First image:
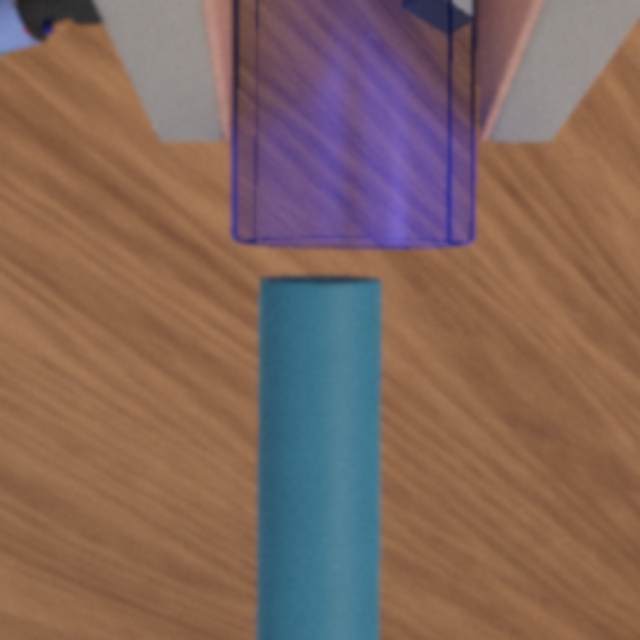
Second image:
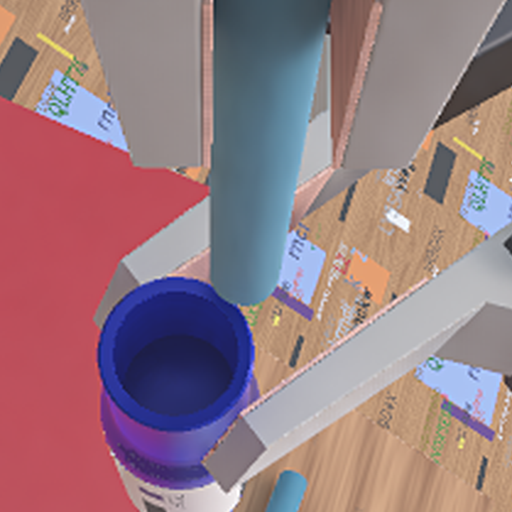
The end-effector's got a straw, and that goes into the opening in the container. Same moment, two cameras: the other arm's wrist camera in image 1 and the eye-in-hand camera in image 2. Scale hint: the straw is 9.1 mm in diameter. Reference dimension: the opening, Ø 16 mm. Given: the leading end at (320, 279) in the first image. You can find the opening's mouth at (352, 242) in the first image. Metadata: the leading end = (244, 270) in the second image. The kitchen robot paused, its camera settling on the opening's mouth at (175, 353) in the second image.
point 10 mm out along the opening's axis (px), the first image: (351, 365)
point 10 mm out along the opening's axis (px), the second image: (174, 338)
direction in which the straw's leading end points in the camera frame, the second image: [-0.03, 0.26, 0.96]
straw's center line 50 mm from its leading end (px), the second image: (255, 163)
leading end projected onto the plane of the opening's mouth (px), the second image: (244, 274)

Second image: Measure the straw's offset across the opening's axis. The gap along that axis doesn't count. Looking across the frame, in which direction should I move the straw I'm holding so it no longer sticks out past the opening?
To the left.

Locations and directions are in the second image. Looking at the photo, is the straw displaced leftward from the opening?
No
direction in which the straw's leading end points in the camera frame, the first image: [0.01, -1.00, 0.01]
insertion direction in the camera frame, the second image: [-0.03, 0.26, 0.96]
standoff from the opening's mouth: 2.1 mm

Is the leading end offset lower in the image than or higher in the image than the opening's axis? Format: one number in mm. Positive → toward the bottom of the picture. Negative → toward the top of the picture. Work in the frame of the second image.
-10.3
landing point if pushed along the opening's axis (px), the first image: (320, 251)
